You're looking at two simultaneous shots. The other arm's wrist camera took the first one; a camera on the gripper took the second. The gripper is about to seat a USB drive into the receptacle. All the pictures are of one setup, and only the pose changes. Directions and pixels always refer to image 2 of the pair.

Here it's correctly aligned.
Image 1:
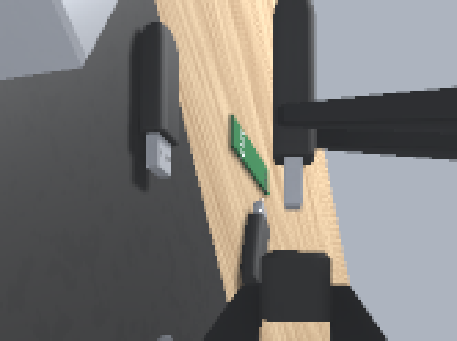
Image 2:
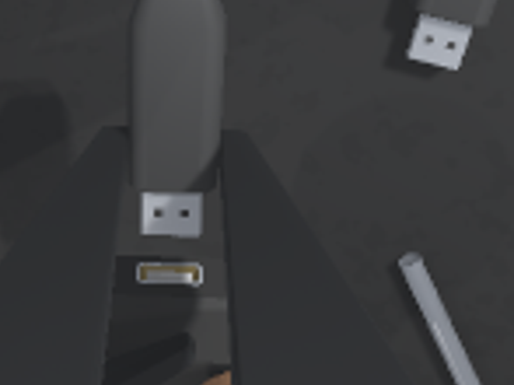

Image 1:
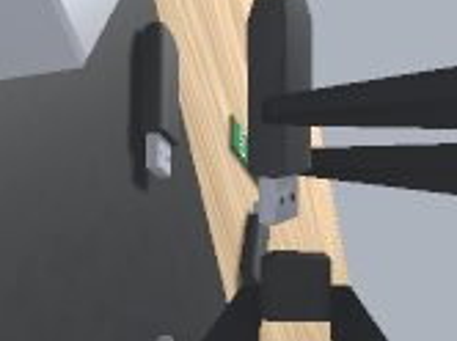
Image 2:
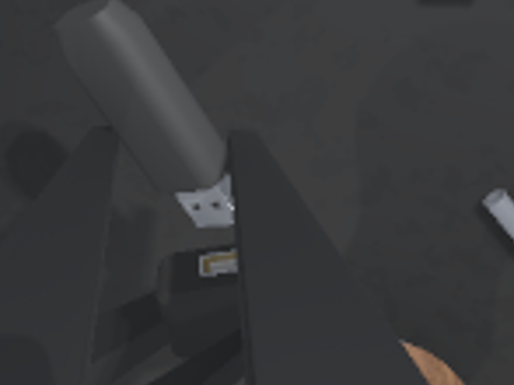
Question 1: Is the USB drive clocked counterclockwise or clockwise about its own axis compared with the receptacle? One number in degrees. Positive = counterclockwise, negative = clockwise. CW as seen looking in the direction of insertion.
-30
